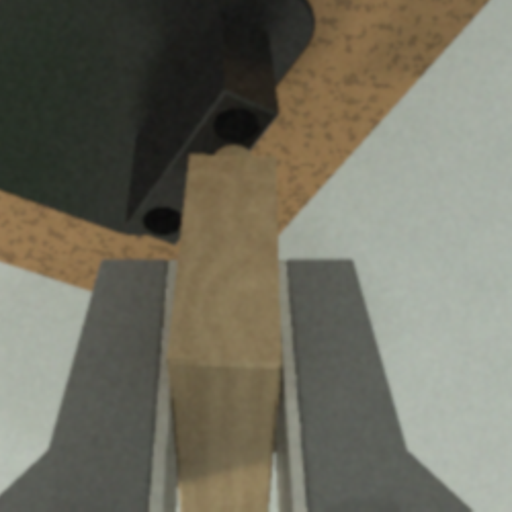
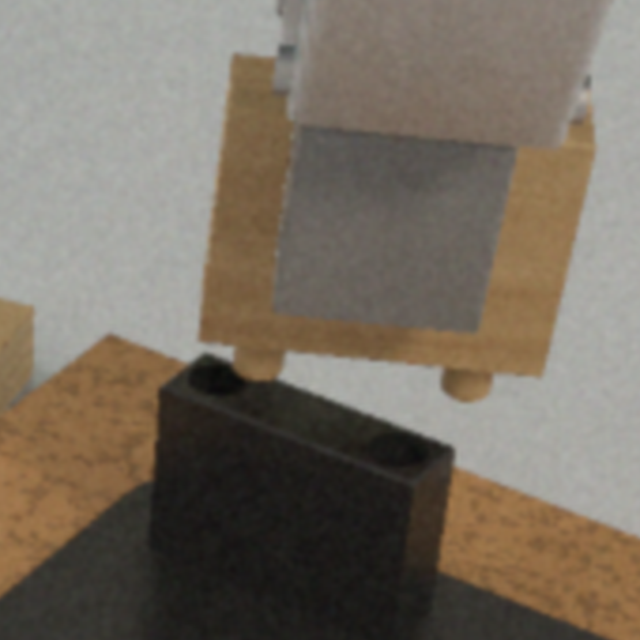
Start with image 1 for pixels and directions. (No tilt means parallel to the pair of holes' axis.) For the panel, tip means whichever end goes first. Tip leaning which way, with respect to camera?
Toward the camera.
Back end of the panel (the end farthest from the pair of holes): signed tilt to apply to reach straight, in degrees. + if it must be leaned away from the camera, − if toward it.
-2°
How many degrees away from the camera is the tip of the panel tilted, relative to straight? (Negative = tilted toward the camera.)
-2°
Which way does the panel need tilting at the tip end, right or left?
Left
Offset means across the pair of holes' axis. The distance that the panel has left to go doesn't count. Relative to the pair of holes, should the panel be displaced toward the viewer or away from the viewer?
Toward the viewer
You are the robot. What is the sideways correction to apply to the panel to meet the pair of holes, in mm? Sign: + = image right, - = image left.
-5.3 mm
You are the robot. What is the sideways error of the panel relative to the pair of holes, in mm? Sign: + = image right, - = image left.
+5.3 mm
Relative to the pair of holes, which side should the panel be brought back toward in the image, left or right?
Left
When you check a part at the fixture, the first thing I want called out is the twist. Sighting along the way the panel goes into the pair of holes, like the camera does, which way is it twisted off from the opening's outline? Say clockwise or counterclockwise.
counterclockwise
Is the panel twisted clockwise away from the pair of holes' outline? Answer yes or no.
No
